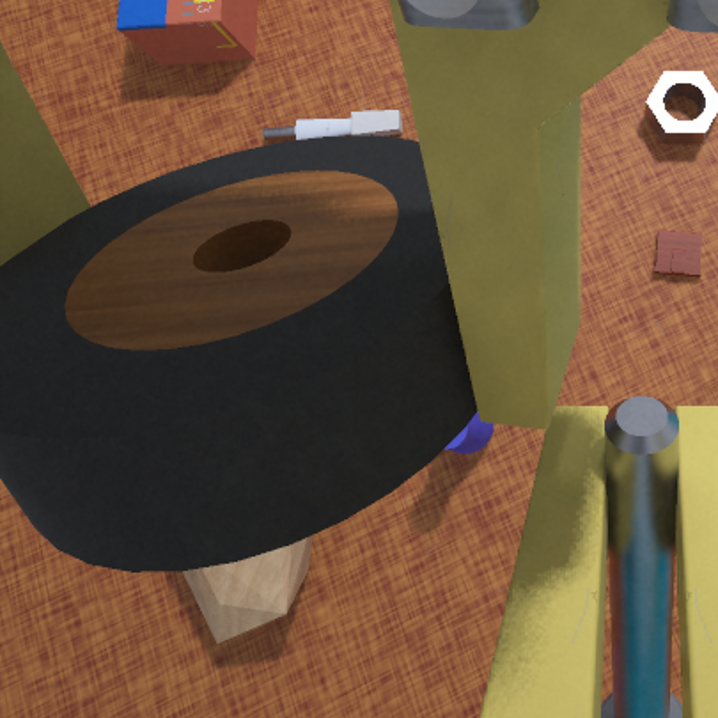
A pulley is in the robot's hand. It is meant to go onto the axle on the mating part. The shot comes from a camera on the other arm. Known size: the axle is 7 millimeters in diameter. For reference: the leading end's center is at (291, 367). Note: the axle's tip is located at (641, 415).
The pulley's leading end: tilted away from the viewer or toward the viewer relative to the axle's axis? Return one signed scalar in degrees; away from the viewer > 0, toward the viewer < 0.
-1
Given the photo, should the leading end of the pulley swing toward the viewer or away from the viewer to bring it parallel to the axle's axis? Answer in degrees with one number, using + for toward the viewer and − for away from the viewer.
-1
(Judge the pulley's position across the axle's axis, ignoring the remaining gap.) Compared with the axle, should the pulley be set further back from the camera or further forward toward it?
Further forward
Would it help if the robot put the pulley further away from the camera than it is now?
No
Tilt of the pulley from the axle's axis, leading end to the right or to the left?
right
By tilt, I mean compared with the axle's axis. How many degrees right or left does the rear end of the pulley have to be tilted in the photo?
4° right.
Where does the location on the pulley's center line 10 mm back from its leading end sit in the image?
(258, 283)
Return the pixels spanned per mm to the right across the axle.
10.6
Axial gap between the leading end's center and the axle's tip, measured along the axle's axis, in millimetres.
2.7 mm
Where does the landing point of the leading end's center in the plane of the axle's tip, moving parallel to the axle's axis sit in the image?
(297, 388)
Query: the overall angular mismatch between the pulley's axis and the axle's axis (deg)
4
